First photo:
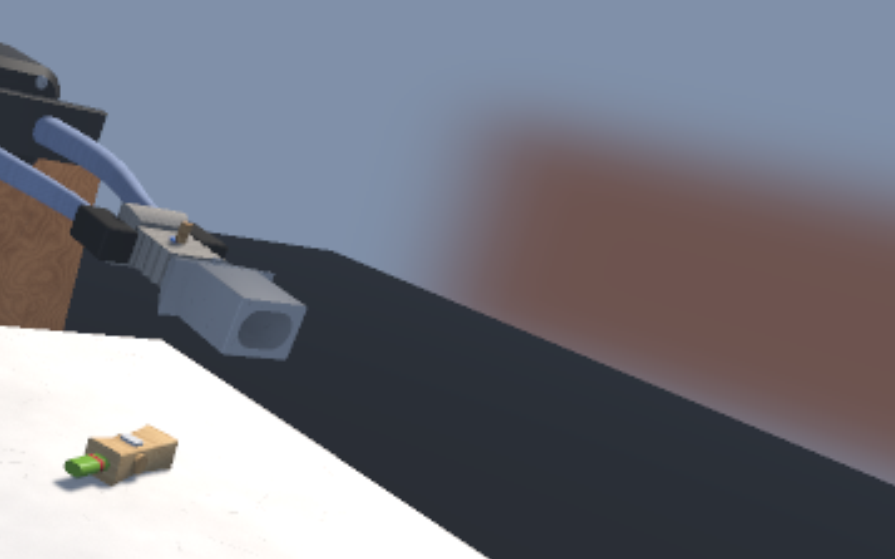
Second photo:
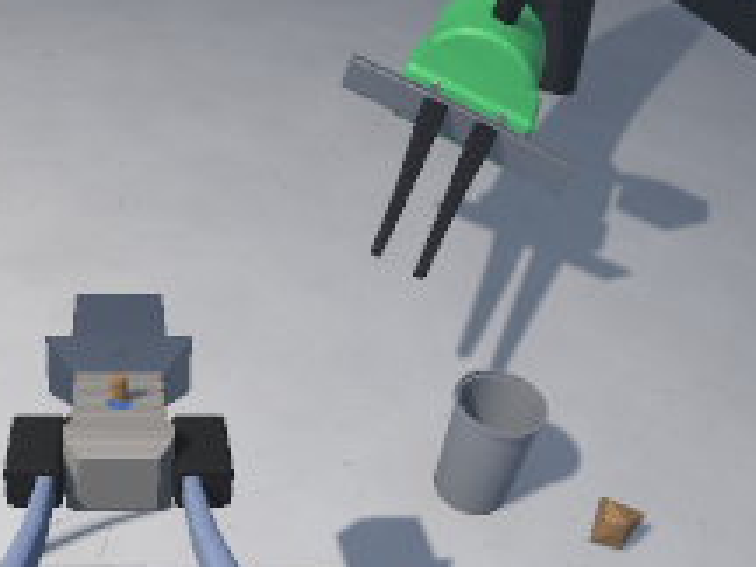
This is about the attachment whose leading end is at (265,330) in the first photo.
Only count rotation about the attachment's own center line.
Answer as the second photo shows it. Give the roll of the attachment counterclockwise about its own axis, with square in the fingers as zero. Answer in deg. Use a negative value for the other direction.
0
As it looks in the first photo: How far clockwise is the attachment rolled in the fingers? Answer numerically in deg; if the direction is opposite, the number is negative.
0
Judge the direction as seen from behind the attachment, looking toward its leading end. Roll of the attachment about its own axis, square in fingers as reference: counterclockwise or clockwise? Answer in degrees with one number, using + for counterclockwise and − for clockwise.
0
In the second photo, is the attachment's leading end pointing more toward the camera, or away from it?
away
